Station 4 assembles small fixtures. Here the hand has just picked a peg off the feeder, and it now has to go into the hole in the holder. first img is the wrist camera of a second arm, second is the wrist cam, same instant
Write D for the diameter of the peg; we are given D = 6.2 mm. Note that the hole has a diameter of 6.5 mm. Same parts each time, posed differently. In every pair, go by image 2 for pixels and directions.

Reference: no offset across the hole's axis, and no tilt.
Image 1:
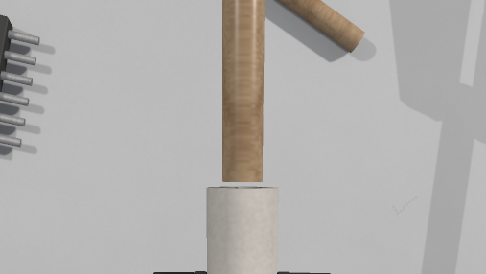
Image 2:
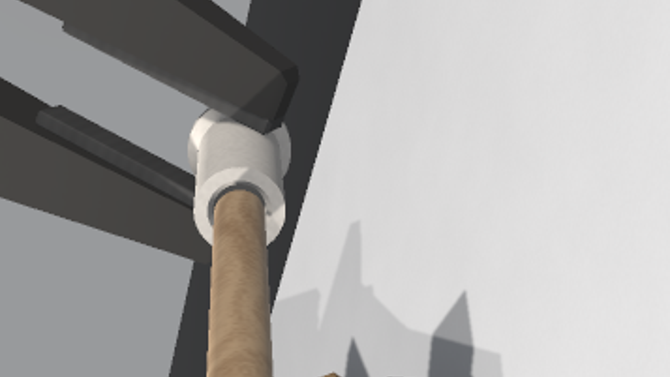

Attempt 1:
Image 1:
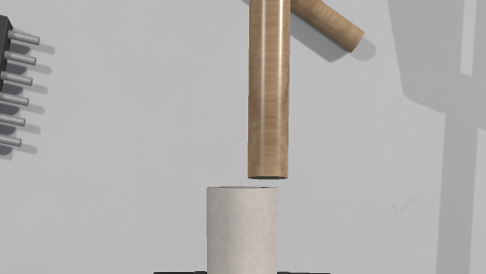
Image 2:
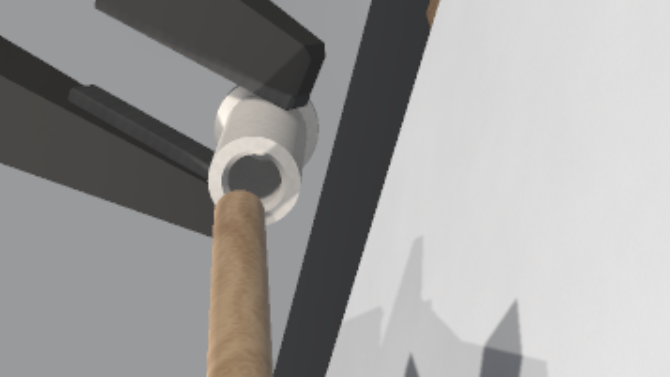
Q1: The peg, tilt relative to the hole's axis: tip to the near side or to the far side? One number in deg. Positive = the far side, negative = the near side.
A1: -1
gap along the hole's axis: 1 mm

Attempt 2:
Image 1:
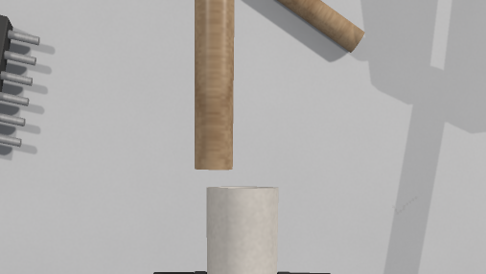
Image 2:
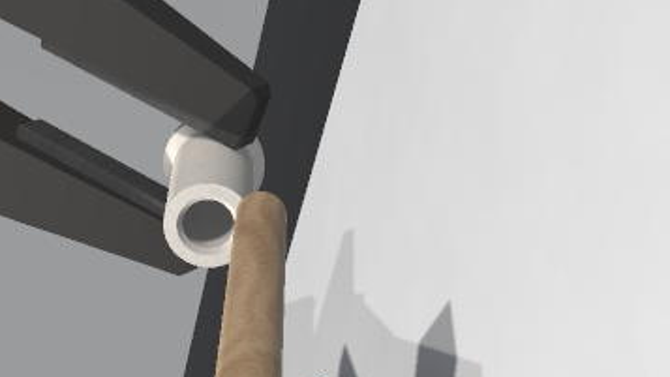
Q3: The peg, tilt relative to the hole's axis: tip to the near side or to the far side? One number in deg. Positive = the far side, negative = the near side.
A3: 0
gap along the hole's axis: 3 mm

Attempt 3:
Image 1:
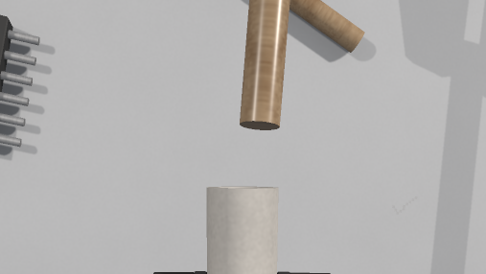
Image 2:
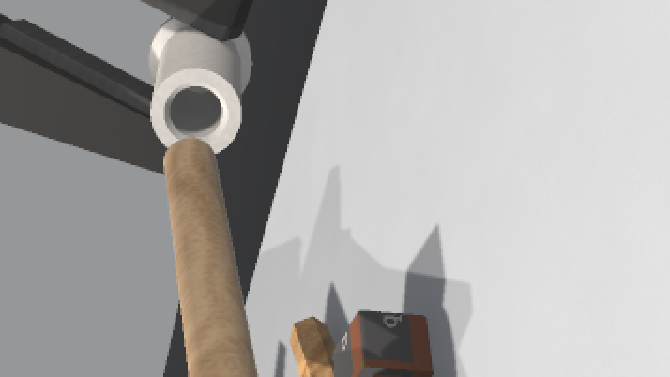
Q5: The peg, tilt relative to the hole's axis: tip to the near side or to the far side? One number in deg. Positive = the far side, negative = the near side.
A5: -6
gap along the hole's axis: 9 mm

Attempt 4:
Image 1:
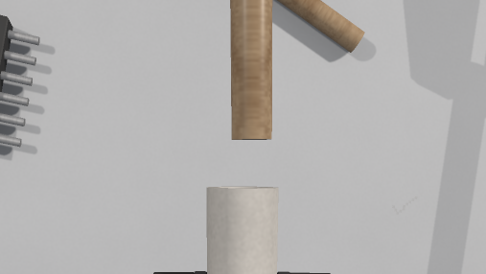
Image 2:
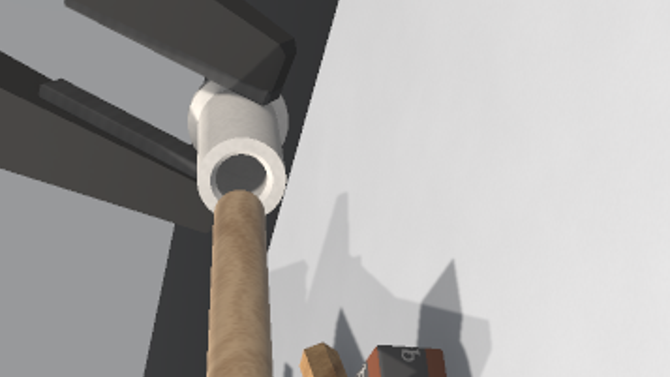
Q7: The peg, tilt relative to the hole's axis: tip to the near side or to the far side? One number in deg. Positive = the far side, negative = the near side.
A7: 1
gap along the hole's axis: 7 mm
